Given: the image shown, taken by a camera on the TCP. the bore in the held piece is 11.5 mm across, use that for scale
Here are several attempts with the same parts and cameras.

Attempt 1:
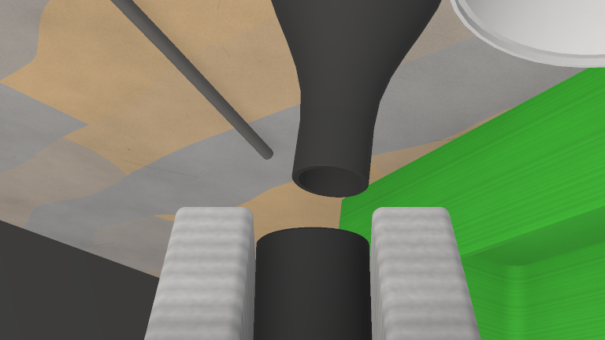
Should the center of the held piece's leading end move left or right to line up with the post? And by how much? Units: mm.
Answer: 1.3 mm right
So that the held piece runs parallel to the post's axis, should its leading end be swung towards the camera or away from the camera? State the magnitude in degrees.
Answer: 3.3° away
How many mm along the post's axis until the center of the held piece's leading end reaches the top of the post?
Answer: 10.2 mm

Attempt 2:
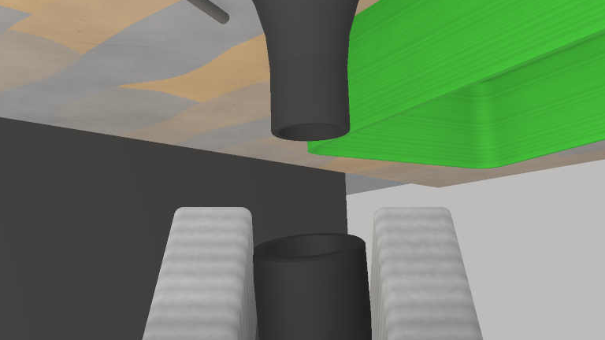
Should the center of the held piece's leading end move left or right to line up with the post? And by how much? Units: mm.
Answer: 0.9 mm right
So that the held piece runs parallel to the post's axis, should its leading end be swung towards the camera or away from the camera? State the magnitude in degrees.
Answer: 18.1° away
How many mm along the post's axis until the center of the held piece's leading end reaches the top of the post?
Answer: 15.7 mm

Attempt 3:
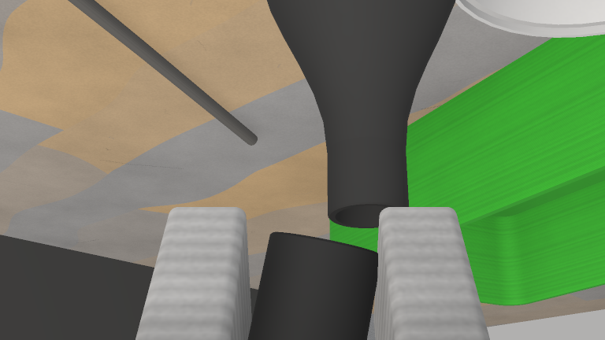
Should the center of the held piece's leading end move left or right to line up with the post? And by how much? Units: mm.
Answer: 5.7 mm right
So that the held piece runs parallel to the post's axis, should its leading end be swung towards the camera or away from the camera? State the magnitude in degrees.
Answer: 11.3° away
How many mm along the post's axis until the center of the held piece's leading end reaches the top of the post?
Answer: 4.0 mm

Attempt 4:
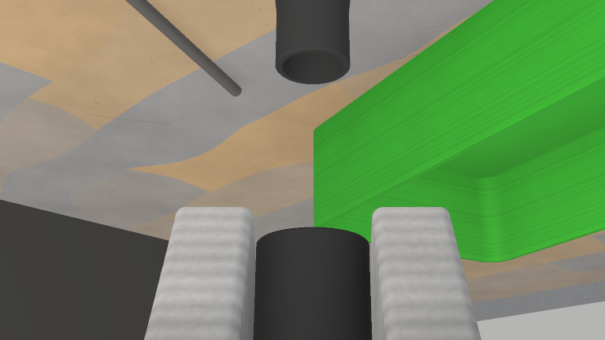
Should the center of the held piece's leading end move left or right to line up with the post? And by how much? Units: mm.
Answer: 0.0 mm
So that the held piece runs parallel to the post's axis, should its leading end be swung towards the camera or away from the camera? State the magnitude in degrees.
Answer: 0.0°
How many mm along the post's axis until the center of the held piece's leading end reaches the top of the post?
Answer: 26.4 mm
